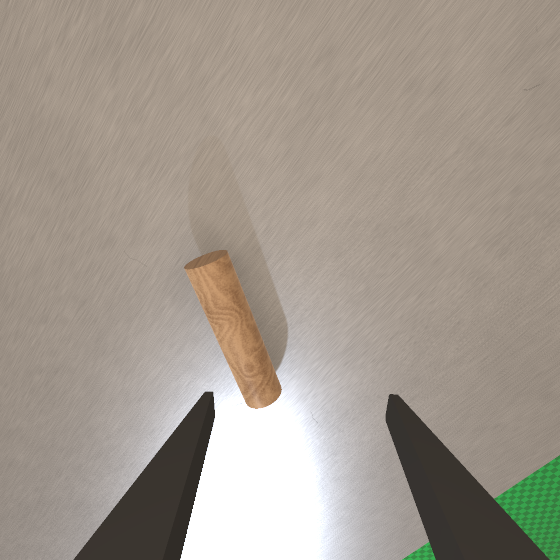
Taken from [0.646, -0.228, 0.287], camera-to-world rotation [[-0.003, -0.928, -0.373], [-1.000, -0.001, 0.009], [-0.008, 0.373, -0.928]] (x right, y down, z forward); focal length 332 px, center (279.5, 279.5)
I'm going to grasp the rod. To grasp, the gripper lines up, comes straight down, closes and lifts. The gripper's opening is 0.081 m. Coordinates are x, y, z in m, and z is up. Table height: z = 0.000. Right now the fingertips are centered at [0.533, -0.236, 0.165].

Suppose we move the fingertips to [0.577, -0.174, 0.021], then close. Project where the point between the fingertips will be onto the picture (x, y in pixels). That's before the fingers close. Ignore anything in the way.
[218, 236]

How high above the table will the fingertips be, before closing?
0.021 m

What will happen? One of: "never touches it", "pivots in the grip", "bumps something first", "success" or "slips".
never touches it

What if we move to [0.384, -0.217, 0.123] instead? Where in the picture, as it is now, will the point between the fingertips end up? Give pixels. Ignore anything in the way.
[268, 520]

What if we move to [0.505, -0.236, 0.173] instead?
[300, 462]

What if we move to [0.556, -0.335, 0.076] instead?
[438, 285]

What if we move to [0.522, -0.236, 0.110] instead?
[295, 356]
